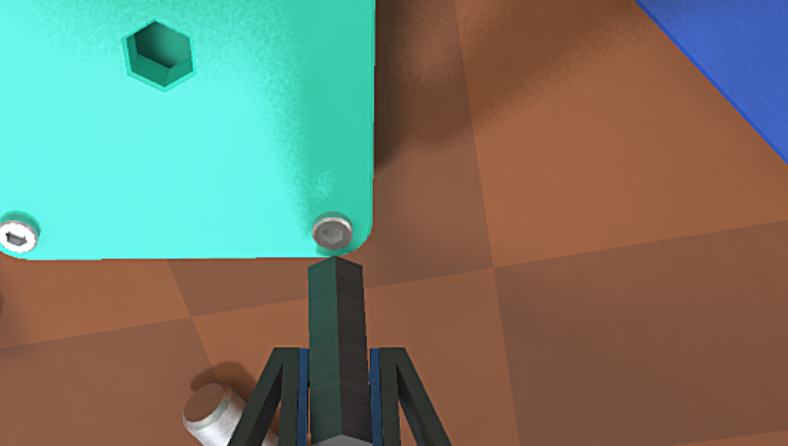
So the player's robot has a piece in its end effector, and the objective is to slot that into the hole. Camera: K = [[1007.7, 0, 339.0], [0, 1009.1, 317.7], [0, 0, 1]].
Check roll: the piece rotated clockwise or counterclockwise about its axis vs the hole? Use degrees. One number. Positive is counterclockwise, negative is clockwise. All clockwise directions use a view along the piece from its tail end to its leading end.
-0.7

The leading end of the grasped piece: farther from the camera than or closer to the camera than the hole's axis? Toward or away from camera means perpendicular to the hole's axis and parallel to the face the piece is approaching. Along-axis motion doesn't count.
Farther

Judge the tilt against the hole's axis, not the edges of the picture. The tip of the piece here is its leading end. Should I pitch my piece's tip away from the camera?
Yes.

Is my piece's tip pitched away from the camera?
No.

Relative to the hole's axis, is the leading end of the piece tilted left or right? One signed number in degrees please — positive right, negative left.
-3.0

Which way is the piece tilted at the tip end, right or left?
Left

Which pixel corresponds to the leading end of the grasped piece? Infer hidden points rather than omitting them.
[335, 276]

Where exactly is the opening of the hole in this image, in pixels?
[159, 56]

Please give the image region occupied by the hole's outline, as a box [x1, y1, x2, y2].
[125, 24, 192, 87]

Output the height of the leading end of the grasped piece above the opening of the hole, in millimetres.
5.0 mm

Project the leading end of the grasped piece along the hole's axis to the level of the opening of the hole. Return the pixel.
[335, 253]
